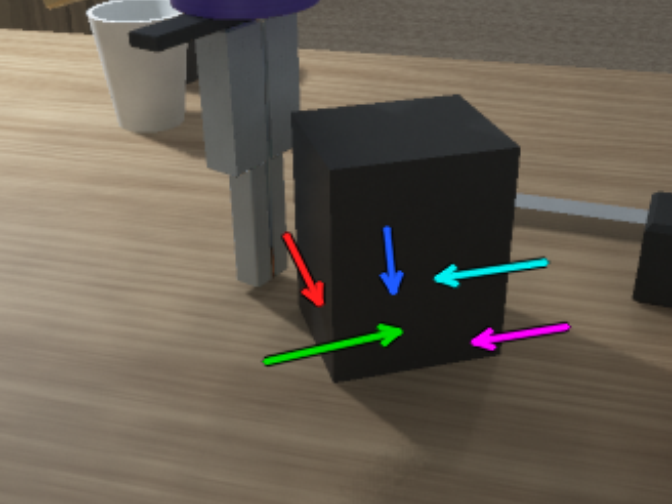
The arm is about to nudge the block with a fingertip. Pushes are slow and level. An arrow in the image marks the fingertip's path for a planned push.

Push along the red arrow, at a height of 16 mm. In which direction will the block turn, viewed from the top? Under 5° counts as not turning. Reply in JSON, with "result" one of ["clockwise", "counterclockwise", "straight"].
{"result": "counterclockwise"}
